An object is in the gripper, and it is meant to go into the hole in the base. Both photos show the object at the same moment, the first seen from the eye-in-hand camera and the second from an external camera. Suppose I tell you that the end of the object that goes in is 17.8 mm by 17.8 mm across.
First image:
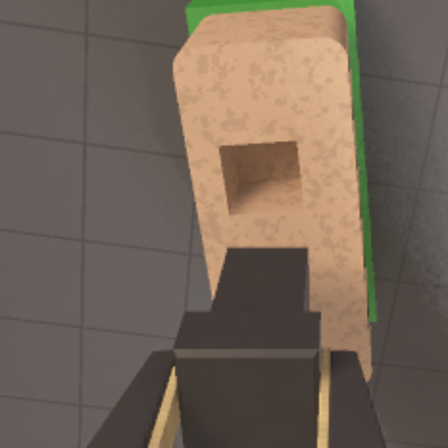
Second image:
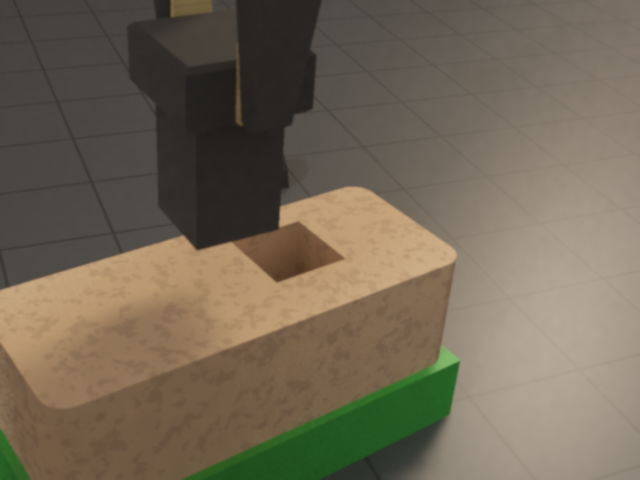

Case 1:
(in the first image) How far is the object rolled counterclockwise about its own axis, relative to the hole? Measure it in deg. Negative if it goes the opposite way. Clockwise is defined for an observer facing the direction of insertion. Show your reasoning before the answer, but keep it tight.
Across its tip, its midline runs from (232,280) to (307,280)
Matched to the hole, that would run from (233,282) to (306,277)
So it's rolled about 4° clockwise
Final answer: -4
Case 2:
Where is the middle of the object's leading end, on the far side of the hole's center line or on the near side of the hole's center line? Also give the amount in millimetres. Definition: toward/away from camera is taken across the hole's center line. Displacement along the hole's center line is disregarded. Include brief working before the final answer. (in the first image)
The first image: tip at (270,280), hole at (262,178)
The second image: tip at (218,220), hole at (288,250)
Let g be the gap along the axis, d the offset away from the first image's camera, and s the offset to the right in the first image
s ≈ 6.1 mm
In the first image it looks 21.6 mm out along the axis: 0.47 g + 0.88 d - 0.03 s = 21.6
In the second image it looks 5.1 mm out along the axis: 0.84 g - 0.19 d - 0.51 s = 5.1
Solving: g = 13.7 mm, d = 17.4 mm
Final answer: 17.4 mm to the far side
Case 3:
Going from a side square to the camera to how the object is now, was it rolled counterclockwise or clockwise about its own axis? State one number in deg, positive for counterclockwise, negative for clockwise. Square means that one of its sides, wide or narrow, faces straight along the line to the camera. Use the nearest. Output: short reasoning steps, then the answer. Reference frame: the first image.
Across its tip, its midline runs from (232,280) to (307,280)
Square to the camera, that would run from (233,274) to (306,285)
So it's rolled about 10° counterclockwise
Final answer: 10
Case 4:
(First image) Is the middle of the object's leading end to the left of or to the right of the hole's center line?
Right
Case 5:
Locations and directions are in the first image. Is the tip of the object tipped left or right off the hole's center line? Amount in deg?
0°
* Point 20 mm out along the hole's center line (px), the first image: (251,223)
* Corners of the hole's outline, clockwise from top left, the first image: (218,146), (296,140), (304,210), (229,215)
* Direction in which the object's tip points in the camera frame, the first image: [0.00, -0.38, 0.93]
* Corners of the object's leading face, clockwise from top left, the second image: (162,209), (236,192), (275,230), (197,250)
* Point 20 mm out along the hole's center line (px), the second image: (293,169)
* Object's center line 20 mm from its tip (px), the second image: (219,128)
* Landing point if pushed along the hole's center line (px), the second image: (217,276)
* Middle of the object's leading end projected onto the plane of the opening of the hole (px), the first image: (275,246)
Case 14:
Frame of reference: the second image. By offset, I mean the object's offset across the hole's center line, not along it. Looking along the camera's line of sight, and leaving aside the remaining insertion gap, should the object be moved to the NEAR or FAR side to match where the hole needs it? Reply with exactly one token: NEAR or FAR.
FAR
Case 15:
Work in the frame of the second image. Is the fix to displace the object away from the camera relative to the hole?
Yes
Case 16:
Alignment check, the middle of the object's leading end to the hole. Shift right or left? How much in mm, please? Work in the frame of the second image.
14.8 mm right
